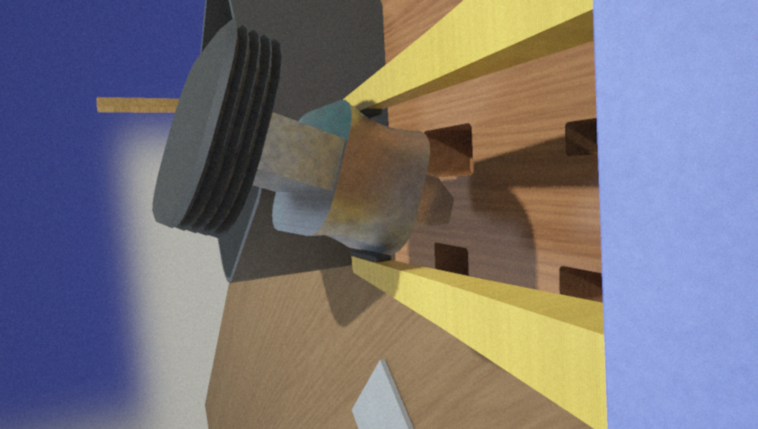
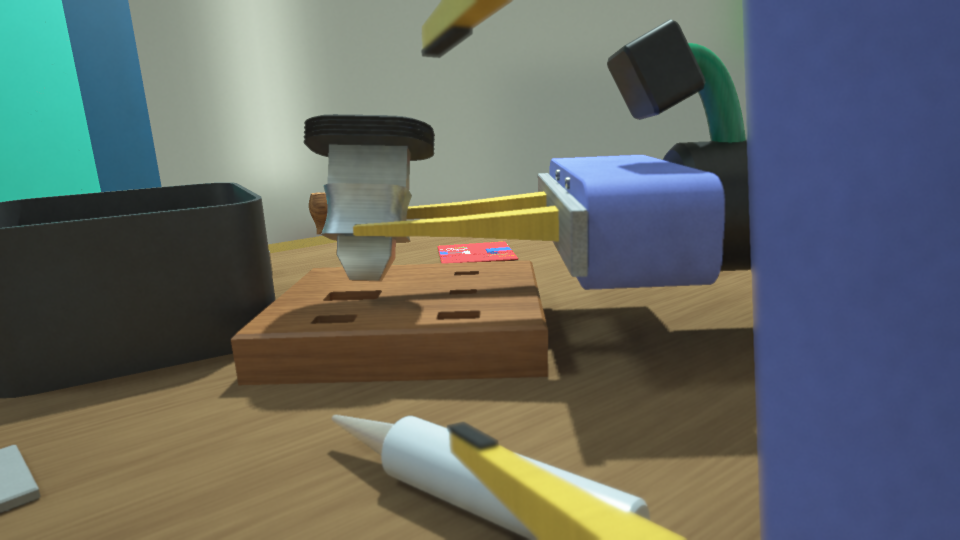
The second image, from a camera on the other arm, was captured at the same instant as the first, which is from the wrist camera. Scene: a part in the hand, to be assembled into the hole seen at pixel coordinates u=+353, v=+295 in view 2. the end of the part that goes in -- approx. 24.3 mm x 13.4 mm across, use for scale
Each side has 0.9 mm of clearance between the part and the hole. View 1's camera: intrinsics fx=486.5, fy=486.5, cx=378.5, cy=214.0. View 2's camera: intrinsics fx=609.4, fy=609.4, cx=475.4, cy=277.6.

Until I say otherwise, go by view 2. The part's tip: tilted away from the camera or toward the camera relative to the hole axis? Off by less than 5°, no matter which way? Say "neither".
toward
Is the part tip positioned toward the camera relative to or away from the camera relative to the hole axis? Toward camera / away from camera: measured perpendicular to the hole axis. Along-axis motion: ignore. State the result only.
toward
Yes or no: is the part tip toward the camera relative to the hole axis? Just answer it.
yes
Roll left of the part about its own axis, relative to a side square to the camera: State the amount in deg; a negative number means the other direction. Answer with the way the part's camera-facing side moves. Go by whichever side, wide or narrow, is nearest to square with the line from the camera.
11
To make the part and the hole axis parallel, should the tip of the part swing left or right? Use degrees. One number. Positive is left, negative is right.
-8
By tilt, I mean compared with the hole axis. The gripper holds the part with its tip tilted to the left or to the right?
The tip is tilted to the left.
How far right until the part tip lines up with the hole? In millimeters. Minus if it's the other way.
-6.3
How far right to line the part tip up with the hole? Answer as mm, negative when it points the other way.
-6.3
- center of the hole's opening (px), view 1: [446, 152]
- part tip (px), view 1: [436, 210]
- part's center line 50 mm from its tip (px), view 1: [270, 157]
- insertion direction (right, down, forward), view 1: [0.89, -0.09, 0.45]
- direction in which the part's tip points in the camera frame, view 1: [0.83, 0.24, 0.50]
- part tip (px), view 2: [365, 280]
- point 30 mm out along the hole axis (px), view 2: [346, 233]
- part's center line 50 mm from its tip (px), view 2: [369, 170]
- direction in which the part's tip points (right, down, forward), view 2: [-0.03, 1.00, -0.07]
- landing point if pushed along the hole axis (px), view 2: [368, 305]
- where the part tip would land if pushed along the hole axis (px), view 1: [469, 207]
